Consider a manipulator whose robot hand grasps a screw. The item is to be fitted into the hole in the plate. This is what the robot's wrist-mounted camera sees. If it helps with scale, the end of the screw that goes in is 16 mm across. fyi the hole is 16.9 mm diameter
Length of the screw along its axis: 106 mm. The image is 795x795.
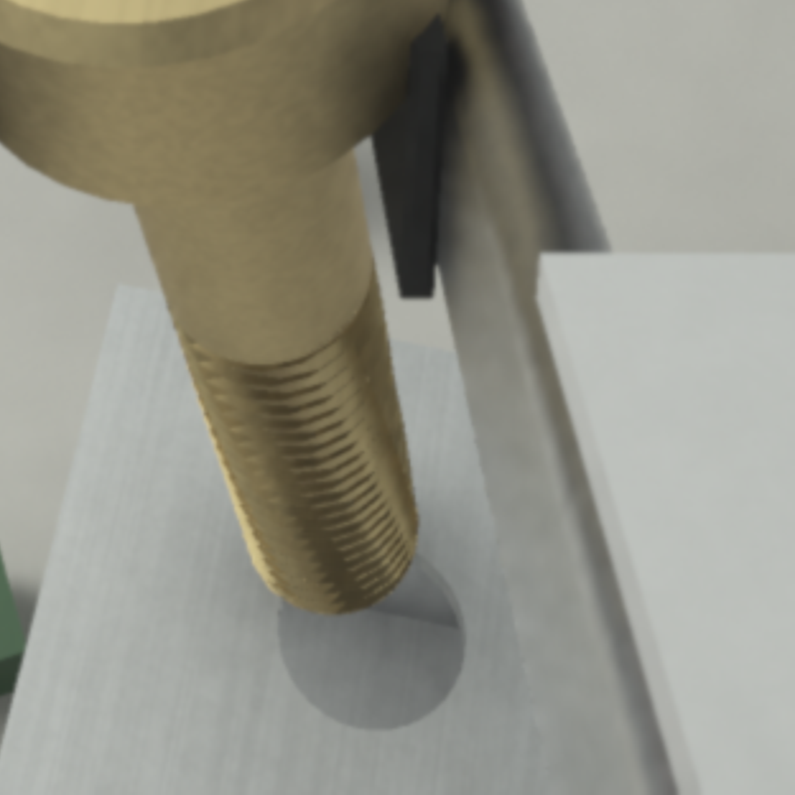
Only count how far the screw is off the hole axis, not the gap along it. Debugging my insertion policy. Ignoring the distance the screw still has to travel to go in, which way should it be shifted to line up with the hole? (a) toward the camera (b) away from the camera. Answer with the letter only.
a

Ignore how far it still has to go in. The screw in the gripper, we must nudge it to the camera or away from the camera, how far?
To the camera, 7 mm.

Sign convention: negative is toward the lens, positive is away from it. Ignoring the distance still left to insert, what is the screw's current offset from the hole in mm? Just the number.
7

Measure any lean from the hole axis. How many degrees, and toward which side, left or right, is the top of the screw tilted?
9 degrees, left

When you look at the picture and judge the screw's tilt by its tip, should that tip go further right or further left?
The tip should go further left.

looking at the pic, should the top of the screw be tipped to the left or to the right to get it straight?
right

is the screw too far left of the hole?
yes

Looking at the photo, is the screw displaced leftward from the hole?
Yes

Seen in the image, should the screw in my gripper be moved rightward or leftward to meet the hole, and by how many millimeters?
Rightward, 5 mm
